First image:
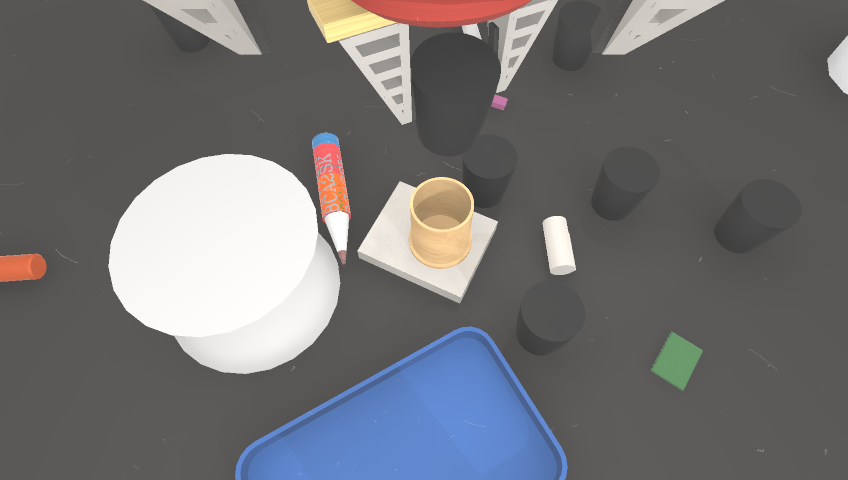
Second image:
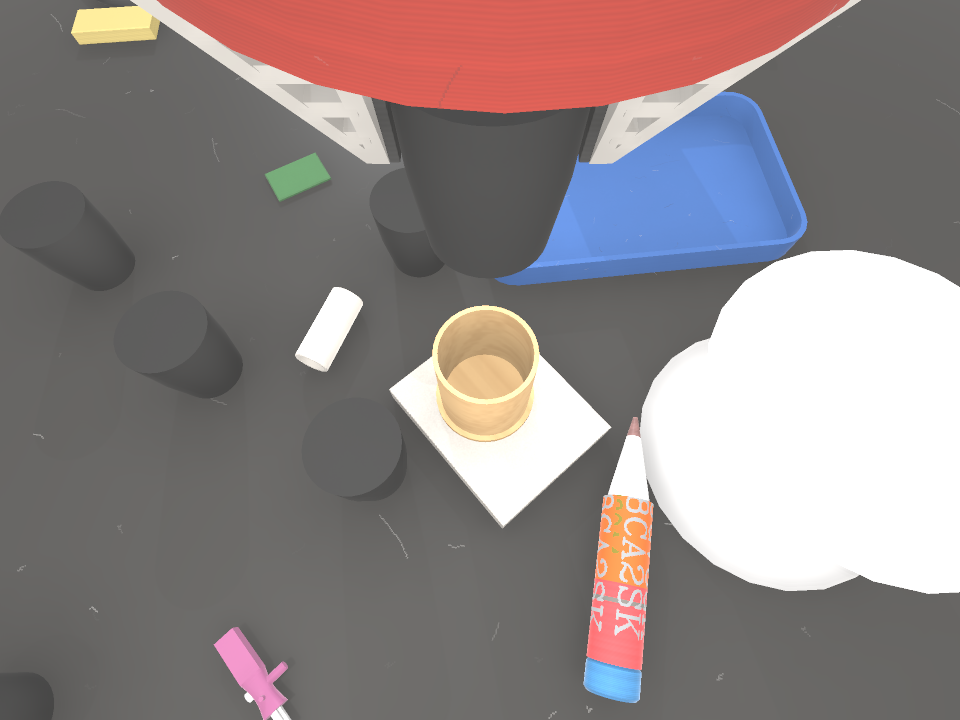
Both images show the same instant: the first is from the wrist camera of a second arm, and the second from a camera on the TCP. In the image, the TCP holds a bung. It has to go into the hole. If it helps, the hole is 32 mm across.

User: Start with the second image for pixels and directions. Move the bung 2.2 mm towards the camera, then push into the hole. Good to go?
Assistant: Not yet. Swing the bung's top 5 deg towards the camera, pivoting on its bottom. Then make that move, and guide it straight in.
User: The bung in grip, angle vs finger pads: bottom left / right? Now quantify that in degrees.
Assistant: 0 deg
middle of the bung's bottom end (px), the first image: (447, 130)
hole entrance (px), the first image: (442, 203)
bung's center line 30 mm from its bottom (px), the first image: (453, 85)
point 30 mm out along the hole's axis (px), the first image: (443, 172)
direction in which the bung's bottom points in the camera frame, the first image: [-0.03, 0.39, 0.92]
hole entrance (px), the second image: (485, 352)
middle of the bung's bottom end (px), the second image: (488, 229)
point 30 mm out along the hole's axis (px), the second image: (486, 310)
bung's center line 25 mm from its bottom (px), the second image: (489, 133)
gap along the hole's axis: 64.4 mm
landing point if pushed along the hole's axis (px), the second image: (485, 346)
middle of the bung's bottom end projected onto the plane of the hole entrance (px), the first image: (443, 206)
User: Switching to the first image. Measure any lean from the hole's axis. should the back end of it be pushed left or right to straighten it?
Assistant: left
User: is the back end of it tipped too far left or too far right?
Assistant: right
